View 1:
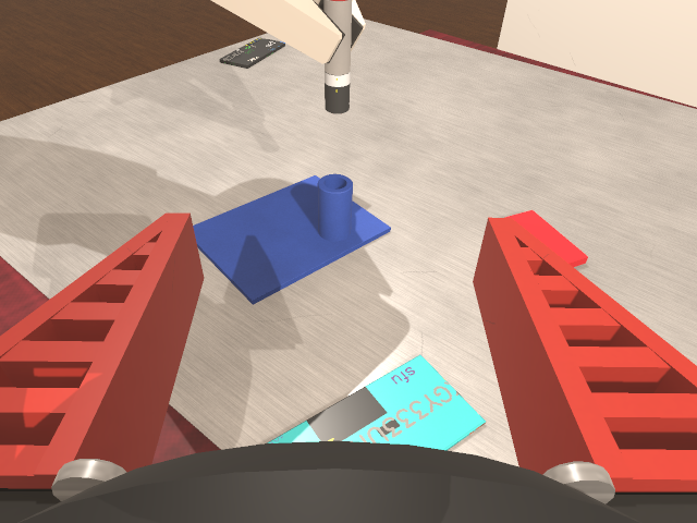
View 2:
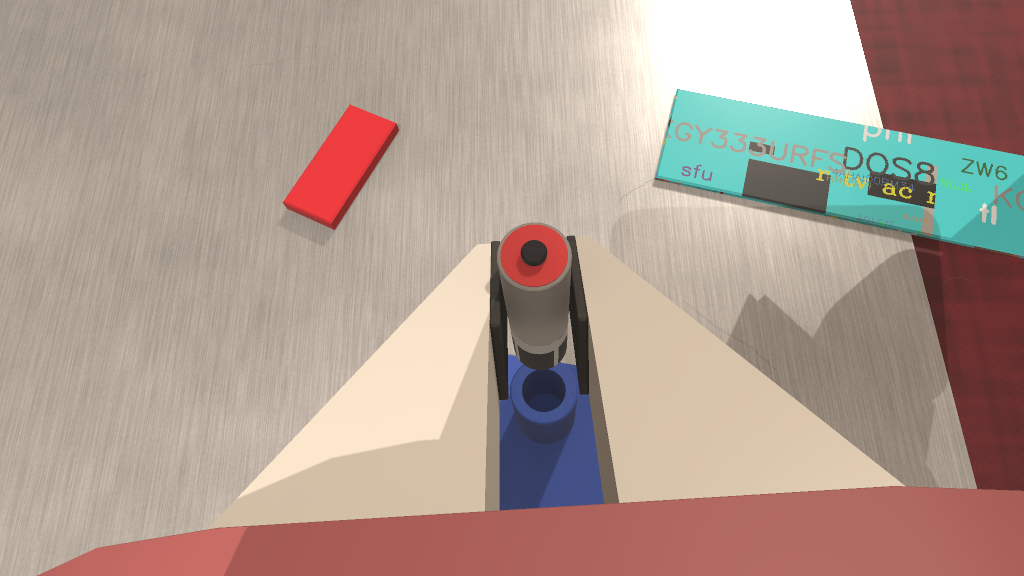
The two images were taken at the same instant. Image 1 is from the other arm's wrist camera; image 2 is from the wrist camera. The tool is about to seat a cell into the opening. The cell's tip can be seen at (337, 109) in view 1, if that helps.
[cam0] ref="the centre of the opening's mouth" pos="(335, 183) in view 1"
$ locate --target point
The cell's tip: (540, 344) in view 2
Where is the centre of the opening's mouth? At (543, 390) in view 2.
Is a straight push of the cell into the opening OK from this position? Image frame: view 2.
Yes. It's lined up and straight, so guide it straight in.
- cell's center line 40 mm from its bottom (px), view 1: (337, 8)
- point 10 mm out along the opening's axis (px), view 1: (335, 164)
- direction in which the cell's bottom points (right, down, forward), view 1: [-0.02, 0.75, 0.66]
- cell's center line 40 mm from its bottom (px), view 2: (534, 266)
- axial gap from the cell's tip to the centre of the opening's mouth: 0.0374 m
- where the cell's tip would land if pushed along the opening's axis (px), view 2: (543, 389)
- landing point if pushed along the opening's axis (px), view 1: (335, 183)
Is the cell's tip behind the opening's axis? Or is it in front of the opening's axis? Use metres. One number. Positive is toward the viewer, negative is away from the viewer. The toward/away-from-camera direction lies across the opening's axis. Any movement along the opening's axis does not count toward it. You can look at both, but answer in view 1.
0.0001
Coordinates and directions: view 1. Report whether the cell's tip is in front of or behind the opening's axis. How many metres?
in front, 0.0001 m
